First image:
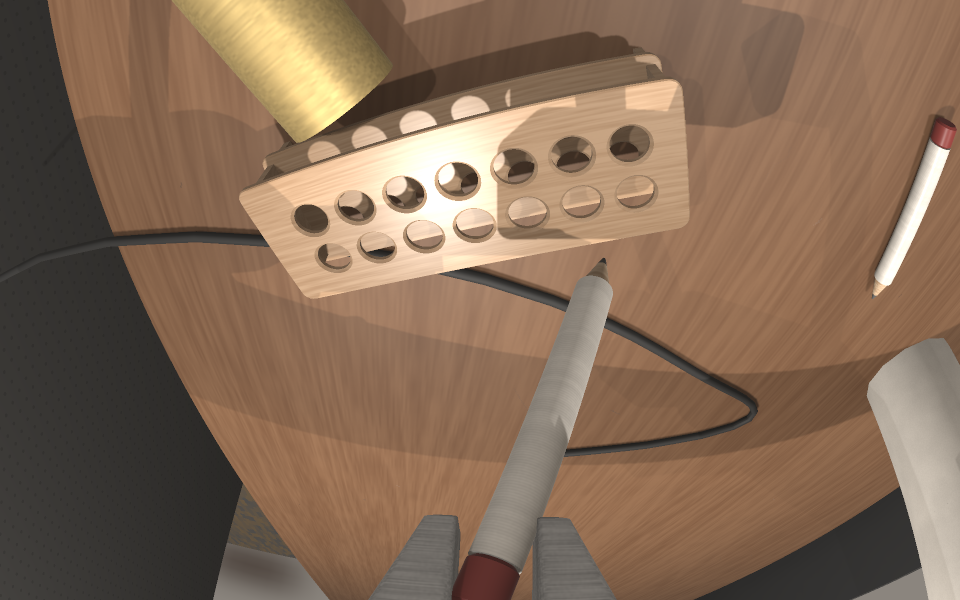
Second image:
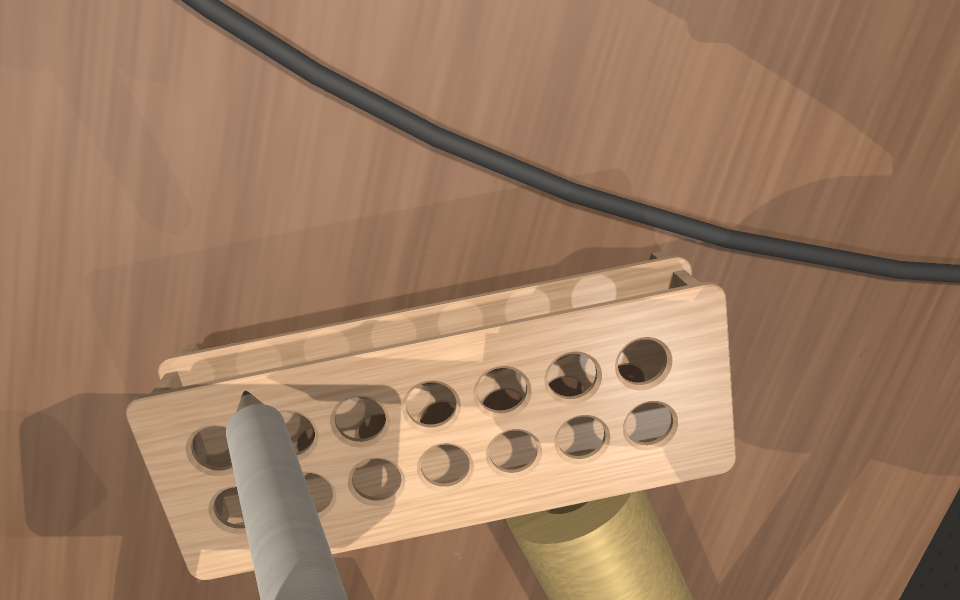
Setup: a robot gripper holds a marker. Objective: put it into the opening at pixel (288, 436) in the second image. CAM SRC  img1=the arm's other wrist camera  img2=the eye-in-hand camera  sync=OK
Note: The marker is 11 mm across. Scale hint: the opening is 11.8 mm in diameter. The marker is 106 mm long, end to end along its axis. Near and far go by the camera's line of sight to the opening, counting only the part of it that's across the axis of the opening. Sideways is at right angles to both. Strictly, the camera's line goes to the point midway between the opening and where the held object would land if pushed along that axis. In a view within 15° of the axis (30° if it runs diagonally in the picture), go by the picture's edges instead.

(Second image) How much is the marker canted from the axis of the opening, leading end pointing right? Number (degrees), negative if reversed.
-19
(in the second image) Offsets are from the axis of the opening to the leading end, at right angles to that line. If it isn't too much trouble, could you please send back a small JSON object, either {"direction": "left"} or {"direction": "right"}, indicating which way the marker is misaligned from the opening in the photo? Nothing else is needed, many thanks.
{"direction": "left"}
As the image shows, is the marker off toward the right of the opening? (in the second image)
No
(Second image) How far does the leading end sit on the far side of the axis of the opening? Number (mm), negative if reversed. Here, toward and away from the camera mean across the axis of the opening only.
-11
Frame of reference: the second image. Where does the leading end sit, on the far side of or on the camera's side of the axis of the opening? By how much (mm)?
camera's side, 11 mm
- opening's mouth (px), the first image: (582, 204)
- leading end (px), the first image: (604, 259)
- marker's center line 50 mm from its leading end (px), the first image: (562, 385)
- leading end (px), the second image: (245, 393)
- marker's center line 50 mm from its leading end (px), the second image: (288, 545)
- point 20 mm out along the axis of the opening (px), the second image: (272, 486)
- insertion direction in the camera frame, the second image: [-0.09, -0.34, 0.94]
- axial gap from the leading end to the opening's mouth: 8 mm
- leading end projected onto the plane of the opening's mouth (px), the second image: (253, 376)
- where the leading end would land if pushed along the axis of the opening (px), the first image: (600, 243)
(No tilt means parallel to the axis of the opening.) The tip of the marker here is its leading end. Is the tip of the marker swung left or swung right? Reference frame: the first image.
It's swung right.
